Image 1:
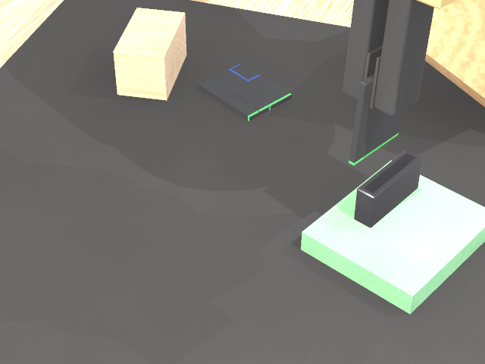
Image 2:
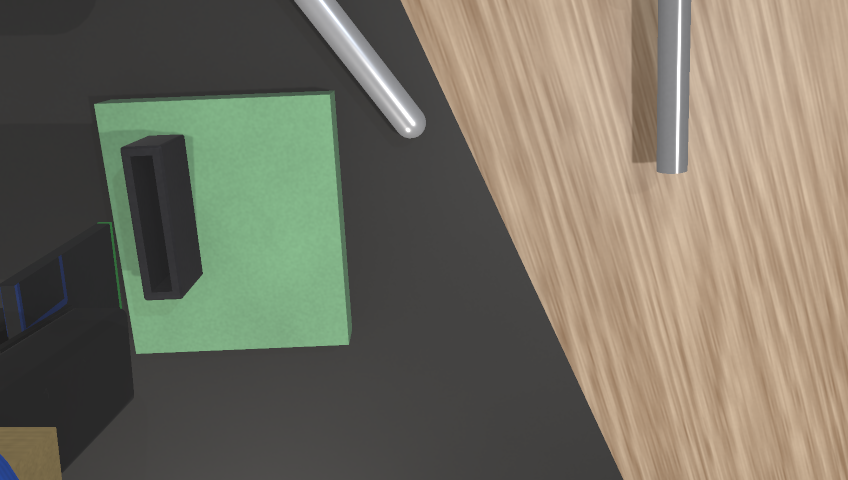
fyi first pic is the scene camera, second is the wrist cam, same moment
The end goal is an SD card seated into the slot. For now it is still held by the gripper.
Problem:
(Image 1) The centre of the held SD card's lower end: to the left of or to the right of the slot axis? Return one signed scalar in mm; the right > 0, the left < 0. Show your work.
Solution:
Leading end at (373, 149), slot at (390, 172)
Gap along the axis ≈ 13.1 mm
Pushed straight in, it lands at (370, 179)
Its miss has a component of 19.0 px to the left
Scale that way ≈ 2.94 px/mm
Offset = 19.0 / 2.94 = 6.5 mm
So: -6.5
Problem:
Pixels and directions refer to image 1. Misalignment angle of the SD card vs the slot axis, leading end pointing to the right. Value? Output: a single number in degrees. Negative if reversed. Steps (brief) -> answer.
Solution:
Leading end at (373, 149)
10 mm back along its center line: (377, 124)
If it were straight, that would be at (376, 124)
The difference has a component of 1.2 px to the right
At about 3.09 px/mm, that's 1.2 / 3.09 = 0.4 mm
Its back end leans asin(0.4 / 10) = 2° that way, so its leading end points to the left
So: -2
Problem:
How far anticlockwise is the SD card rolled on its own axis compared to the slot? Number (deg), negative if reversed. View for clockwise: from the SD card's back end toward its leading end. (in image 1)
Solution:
-2
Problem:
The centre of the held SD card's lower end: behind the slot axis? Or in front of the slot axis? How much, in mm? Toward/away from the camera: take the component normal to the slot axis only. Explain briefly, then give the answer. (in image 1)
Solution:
Image 1: leading end at (373, 149), slot at (390, 172)
Image 2: leading end at (114, 290), slot at (151, 225)
Let g be the gap along the axis, d the offset away from image 1's camera, and s the offset to the right in image 1
s ≈ -6.5 mm
In image 1 it looks 7.1 mm out along the axis: 0.78 g + 0.62 d + 0.01 s = 7.1
In image 2 it looks 4.6 mm across the axis (down is positive): -1.0 d + 0.05 s = 4.6
Solving: g = 13.1 mm, d = -4.9 mm
So: 4.9 mm in front
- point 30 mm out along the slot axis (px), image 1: (399, 100)
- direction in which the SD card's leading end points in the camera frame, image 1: [-0.04, 0.76, 0.65]
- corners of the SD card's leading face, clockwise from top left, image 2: (99, 221), (112, 221), (128, 356), (116, 356)
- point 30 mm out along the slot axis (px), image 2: (79, 281)
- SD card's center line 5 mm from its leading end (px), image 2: (102, 301)
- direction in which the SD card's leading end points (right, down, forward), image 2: [-0.05, -0.27, 0.96]
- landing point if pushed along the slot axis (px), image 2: (142, 266)
